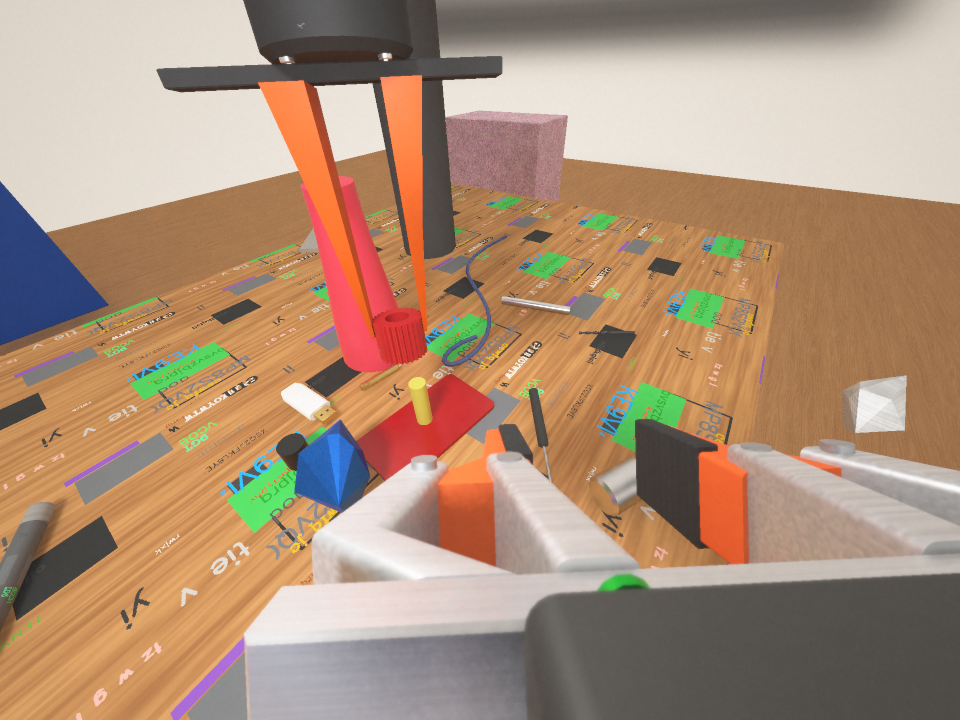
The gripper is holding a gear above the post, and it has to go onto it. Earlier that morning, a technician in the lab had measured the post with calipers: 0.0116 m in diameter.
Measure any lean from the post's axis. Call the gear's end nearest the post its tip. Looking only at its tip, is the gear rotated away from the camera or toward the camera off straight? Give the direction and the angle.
Toward the camera, 11°

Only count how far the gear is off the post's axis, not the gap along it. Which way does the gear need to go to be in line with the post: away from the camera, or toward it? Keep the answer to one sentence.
It needs to go away from the camera.

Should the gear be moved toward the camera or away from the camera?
away from the camera

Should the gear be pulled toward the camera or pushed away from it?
pushed

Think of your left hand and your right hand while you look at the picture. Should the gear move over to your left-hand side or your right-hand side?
It should move over to the right-hand side.

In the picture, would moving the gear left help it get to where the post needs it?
No
